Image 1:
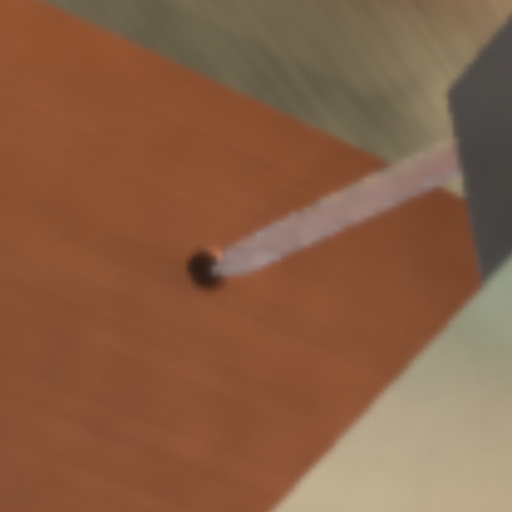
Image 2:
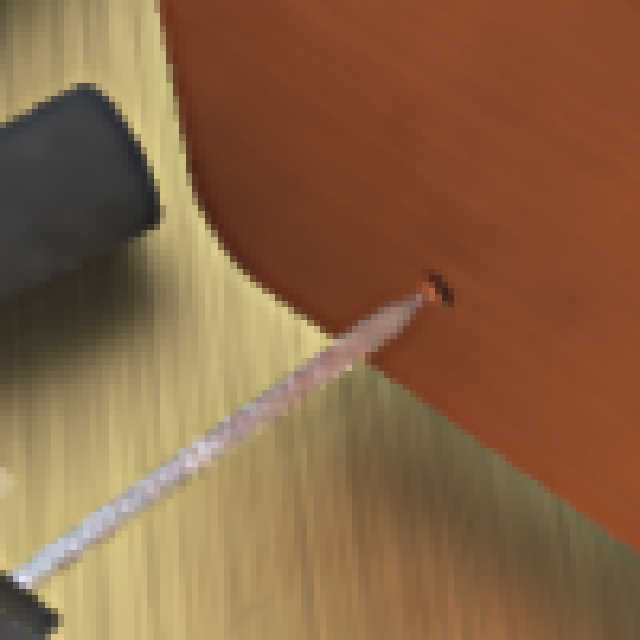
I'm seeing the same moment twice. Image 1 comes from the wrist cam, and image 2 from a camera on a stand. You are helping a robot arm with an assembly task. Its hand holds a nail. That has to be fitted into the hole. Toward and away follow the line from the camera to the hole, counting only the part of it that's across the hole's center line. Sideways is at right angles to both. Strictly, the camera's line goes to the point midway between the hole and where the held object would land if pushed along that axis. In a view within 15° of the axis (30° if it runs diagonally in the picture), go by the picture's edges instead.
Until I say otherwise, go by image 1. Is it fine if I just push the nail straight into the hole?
Yes. It's lined up and straight, so push it straight in.
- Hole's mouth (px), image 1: (207, 268)
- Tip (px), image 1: (214, 270)
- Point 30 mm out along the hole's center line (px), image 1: (421, 165)
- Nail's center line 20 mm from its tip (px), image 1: (348, 206)
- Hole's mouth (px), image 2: (438, 290)
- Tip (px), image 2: (424, 295)
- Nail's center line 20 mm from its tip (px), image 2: (226, 437)
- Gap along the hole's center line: 1 mm
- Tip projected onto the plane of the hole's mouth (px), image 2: (437, 286)
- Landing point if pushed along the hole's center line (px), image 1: (206, 274)
